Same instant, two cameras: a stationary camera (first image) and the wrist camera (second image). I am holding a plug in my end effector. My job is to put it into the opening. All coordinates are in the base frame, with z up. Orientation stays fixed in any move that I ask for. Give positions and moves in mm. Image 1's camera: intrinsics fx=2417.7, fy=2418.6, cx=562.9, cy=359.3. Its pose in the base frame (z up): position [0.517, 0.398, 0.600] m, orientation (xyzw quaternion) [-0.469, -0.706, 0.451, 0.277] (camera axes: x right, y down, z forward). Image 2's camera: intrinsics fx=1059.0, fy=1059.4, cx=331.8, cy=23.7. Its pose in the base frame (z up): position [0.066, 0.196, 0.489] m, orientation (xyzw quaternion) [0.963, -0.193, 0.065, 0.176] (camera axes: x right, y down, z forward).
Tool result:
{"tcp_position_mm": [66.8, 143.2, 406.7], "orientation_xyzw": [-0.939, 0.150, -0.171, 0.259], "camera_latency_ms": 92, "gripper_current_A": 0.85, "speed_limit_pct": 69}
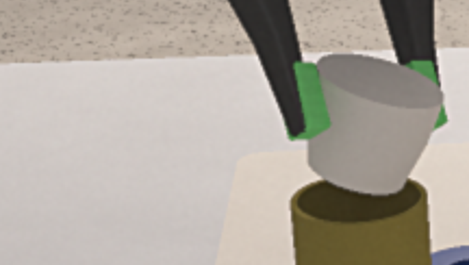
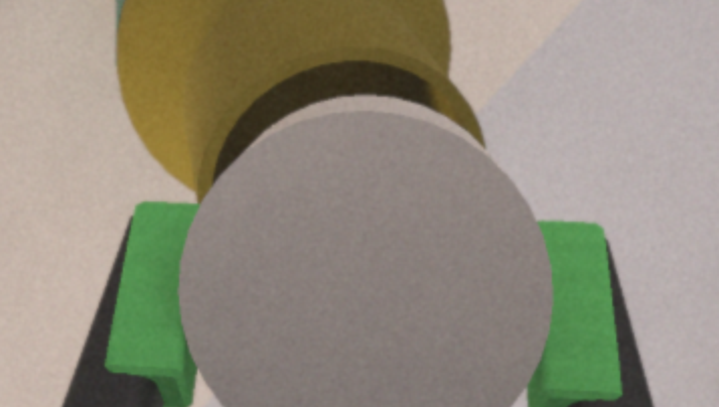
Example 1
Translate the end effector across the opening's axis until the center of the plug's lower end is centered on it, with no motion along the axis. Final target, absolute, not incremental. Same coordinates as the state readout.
[65.9, 143.1, 406.7]
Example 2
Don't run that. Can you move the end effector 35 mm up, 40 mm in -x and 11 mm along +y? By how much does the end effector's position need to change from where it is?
[-40.0, 11.0, 35.0]
